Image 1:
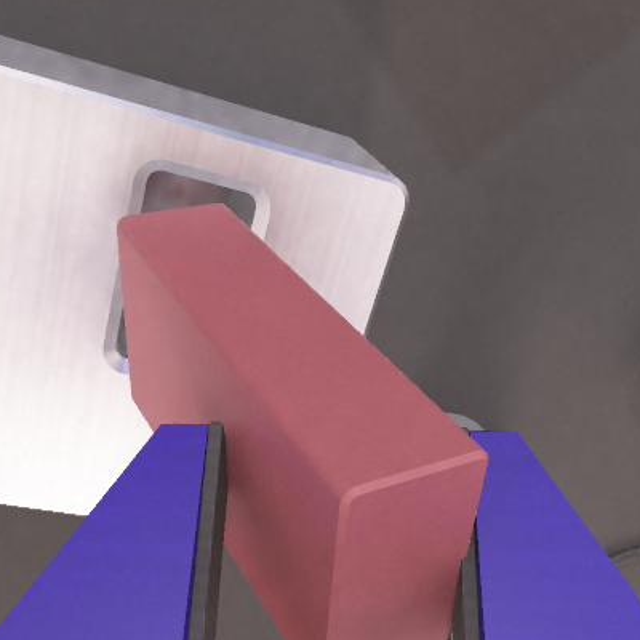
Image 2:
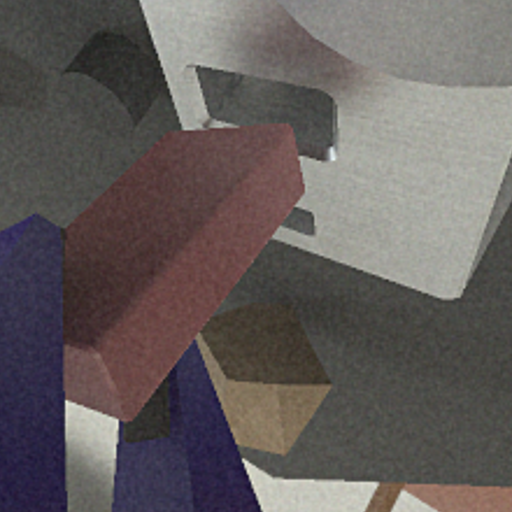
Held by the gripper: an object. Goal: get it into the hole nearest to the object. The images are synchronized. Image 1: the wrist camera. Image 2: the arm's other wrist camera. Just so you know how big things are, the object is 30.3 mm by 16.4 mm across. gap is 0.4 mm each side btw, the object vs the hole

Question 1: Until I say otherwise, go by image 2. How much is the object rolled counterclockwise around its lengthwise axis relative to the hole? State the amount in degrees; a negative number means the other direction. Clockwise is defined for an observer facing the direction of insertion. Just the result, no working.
+16
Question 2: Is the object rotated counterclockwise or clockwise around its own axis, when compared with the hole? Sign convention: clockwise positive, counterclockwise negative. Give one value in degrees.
-16
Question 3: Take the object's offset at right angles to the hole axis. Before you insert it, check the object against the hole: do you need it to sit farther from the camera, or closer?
Closer
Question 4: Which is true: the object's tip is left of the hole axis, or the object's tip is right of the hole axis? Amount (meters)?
0.0011 m right
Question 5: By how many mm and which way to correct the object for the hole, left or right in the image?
1.1 mm left
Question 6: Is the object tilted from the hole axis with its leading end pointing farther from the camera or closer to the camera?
farther
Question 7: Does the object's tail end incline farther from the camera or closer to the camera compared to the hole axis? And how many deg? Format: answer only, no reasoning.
19° closer
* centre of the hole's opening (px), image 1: (184, 282)
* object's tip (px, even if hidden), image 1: (176, 306)
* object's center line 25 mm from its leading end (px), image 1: (246, 393)
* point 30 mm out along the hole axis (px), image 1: (197, 354)
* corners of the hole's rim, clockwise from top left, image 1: (149, 169), (260, 198), (215, 380), (113, 360)
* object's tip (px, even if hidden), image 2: (233, 161)
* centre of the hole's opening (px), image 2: (258, 113)
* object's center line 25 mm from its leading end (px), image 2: (171, 228)
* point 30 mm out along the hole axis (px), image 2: (185, 222)
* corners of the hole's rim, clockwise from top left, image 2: (189, 70), (327, 98), (329, 157), (204, 124)
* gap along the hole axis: 0.0119 m
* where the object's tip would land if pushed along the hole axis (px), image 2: (260, 119)
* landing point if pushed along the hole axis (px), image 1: (173, 281)
